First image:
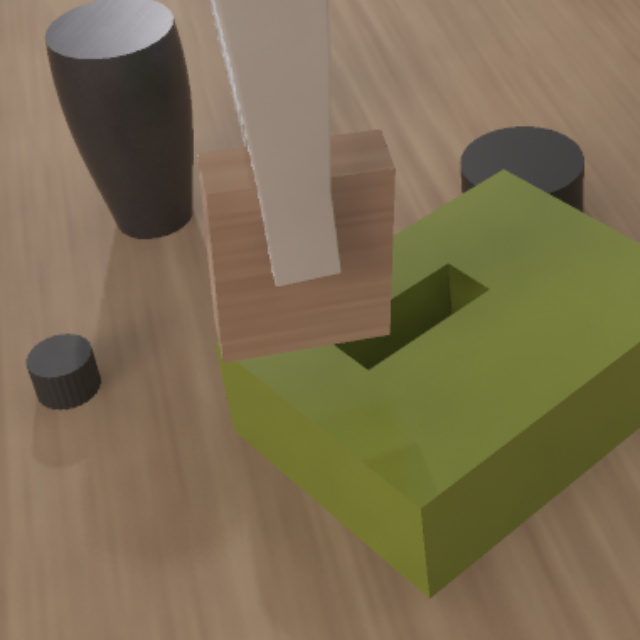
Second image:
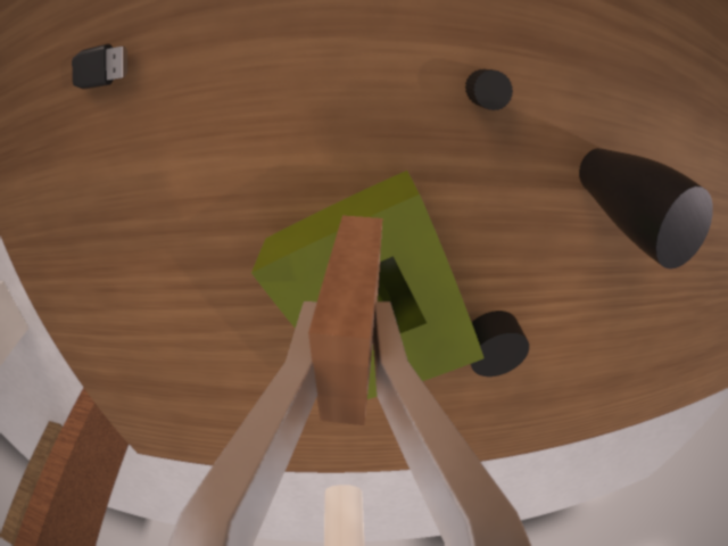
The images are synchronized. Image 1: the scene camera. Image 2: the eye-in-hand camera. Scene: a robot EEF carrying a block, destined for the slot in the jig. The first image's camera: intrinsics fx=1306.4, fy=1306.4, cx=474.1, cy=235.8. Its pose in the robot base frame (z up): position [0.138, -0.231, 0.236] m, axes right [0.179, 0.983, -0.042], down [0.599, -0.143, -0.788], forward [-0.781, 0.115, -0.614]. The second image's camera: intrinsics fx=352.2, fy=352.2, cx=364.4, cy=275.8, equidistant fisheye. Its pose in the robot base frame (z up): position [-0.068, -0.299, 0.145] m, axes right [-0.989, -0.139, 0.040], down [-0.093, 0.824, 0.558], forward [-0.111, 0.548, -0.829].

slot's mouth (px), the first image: (410, 314)
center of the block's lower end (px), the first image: (302, 328)
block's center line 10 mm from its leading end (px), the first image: (301, 296)
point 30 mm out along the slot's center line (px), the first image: (400, 214)
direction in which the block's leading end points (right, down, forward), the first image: [-0.07, 0.72, 0.69]
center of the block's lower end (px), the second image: (361, 265)
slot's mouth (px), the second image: (395, 299)
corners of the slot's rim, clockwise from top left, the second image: (358, 271), (393, 256), (427, 323), (396, 335)
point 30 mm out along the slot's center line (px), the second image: (404, 350)
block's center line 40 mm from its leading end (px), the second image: (345, 360)
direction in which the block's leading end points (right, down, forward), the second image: [0.09, -0.61, 0.78]
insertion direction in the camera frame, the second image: [-0.04, -0.56, 0.83]
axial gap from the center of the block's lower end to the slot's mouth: 16.7 mm
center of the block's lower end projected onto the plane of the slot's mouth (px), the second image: (359, 241)
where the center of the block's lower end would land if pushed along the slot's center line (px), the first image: (311, 383)
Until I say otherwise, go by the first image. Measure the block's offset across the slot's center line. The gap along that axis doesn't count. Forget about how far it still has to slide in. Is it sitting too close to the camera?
Yes
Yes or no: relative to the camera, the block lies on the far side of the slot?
No
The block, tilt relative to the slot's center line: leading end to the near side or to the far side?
far side
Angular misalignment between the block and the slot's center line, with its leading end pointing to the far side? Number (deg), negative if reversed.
7
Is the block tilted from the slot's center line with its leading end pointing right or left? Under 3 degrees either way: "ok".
left
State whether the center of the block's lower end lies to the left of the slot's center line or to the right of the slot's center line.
left
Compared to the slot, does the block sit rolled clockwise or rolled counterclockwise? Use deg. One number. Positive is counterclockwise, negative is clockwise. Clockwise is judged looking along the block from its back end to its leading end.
-28
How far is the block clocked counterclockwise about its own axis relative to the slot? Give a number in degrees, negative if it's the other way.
-28
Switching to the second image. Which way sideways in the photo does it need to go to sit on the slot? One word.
right
